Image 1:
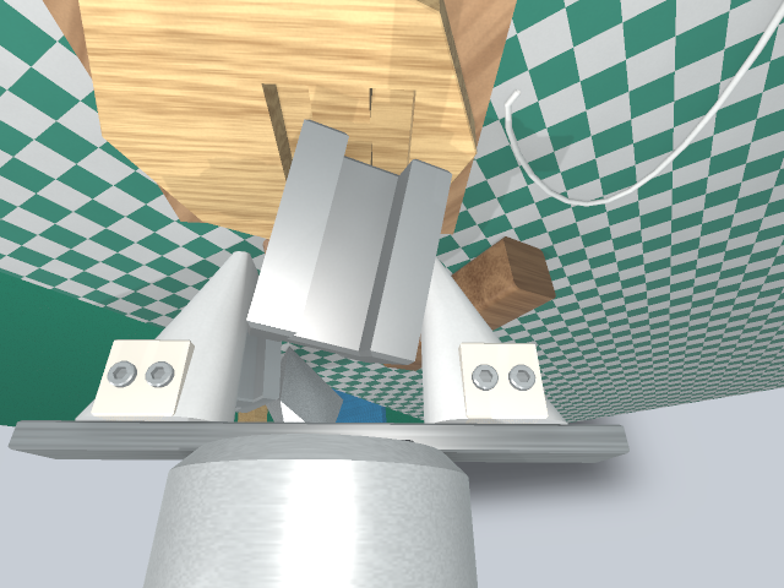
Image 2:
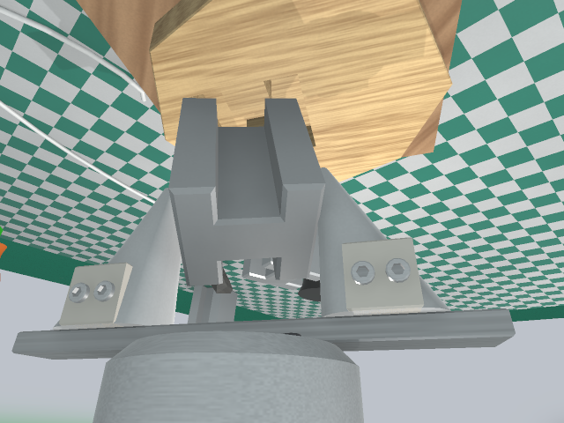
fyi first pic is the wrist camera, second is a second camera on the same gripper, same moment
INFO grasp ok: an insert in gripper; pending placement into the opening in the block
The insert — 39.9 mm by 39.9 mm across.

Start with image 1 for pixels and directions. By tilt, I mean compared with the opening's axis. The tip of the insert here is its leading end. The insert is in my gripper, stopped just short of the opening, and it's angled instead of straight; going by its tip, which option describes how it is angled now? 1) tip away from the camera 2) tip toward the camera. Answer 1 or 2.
2
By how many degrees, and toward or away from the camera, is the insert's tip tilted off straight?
17 degrees, toward the camera.
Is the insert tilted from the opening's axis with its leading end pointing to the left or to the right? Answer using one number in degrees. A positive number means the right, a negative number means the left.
8
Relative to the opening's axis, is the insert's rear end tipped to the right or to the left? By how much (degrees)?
8 degrees left
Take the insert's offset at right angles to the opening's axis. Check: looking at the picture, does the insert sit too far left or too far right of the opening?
Too far right
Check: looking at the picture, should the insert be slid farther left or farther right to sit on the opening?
Farther left
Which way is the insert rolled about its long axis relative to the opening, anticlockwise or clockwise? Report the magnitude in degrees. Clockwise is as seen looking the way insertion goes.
19 degrees clockwise
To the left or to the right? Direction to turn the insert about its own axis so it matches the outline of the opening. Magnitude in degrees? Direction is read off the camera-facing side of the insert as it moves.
19 degrees left
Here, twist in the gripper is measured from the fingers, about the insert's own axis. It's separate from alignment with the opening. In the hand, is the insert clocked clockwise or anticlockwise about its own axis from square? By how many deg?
16 degrees clockwise
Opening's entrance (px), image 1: (343,146)
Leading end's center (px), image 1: (362,174)
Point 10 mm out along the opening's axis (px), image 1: (340,171)
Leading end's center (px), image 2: (241,144)
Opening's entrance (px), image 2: (258,124)
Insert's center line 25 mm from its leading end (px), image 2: (244,184)
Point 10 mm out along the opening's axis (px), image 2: (258,143)
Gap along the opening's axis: 10 mm
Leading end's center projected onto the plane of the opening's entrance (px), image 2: (241,125)
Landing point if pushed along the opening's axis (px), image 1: (364,150)
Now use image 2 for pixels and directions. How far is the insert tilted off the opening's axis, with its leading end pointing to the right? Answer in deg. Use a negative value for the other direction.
-4
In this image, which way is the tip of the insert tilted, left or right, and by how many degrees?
Left, 4 degrees
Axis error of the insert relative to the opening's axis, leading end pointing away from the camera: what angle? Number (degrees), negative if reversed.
19
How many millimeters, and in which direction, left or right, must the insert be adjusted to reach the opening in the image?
7 mm, right
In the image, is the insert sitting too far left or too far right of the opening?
Left
